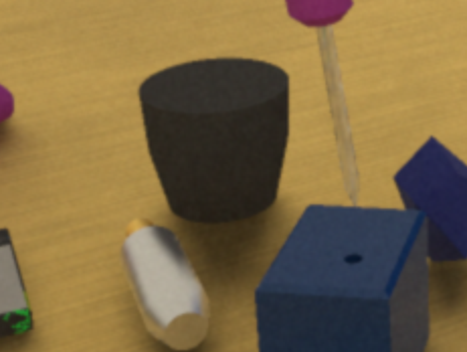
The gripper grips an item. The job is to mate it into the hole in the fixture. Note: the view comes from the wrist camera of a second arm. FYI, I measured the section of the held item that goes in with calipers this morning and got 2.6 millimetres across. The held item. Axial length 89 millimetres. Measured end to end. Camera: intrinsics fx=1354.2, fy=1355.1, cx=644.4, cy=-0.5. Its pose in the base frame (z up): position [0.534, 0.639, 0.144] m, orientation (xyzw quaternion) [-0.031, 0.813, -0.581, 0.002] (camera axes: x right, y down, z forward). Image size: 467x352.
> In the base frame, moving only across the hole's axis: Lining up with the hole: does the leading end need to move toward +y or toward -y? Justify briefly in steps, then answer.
Move to the right ≈ -0.8 mm, along [-0.96, -0.27, 0.00]
Move further from the camera ≈ 4.9 mm, along [0.27, -0.96, 0.00]
y: -0.8 × -0.27 + 4.9 × -0.96 = -4.5 mm
Final answer: -y

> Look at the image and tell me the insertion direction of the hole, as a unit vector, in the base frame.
[0.00, 0.00, -1.00]

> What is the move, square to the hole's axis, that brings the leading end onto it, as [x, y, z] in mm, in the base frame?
[2.1, -4.6, 0.0]

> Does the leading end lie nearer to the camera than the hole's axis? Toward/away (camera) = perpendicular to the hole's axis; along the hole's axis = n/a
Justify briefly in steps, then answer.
Leading end at (356, 206), hole at (353, 258)
Gap along the axis ≈ 12.3 mm
Pushed straight in, it lands at (358, 273)
Its miss has a component of 15.0 px nearer to the camera
Scale that way ≈ 3.04 px/mm
Offset = 15.0 / 3.04 = 4.9 mm
Final answer: Yes

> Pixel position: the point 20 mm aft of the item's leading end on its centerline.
(335, 93)

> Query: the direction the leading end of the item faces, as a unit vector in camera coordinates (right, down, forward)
[0.09, 0.94, 0.32]

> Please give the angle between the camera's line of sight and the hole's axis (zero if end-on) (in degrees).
60

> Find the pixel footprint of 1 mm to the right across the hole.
6.1
